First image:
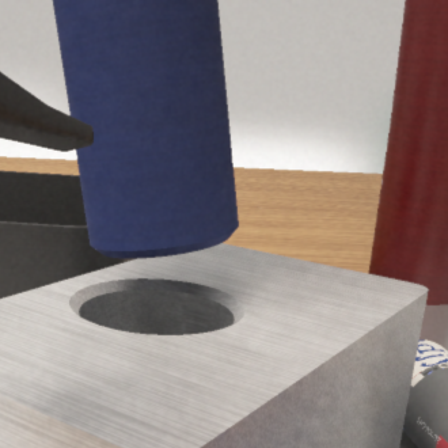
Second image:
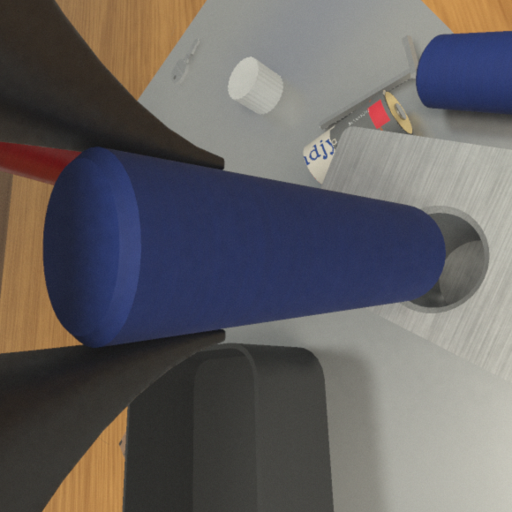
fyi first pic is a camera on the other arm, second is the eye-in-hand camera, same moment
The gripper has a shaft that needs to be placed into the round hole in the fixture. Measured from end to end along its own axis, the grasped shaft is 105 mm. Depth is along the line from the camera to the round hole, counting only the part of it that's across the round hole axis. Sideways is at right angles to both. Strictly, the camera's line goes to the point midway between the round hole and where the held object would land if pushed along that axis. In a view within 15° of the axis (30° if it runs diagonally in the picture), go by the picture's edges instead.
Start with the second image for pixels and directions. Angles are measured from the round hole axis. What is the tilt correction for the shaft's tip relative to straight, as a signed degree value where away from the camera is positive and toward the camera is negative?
-4°
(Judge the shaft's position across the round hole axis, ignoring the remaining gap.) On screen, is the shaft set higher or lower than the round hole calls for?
lower
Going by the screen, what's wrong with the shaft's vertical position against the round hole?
It's low
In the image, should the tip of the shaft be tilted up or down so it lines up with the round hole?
down
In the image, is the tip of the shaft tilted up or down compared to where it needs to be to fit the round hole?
up
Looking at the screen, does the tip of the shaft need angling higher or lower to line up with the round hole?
Lower
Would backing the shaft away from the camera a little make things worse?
Yes
